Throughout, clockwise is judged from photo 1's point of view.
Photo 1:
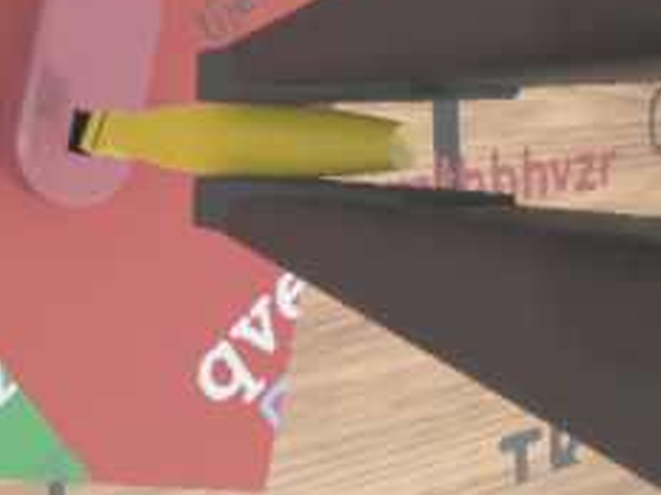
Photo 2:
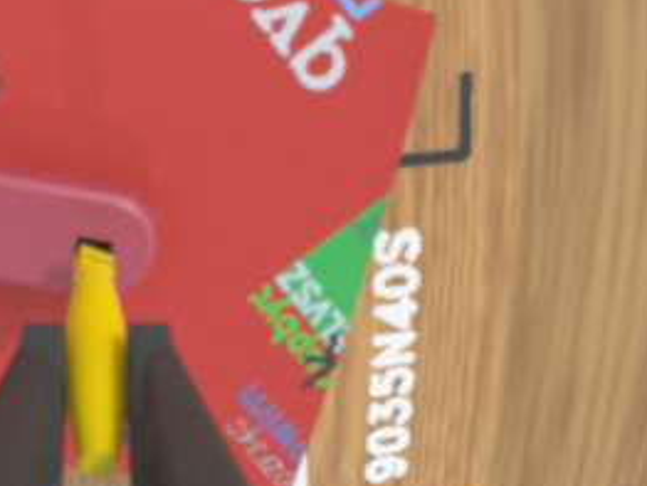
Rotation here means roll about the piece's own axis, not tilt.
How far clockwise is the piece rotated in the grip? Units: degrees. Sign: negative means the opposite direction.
21.5
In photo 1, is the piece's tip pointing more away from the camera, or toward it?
away
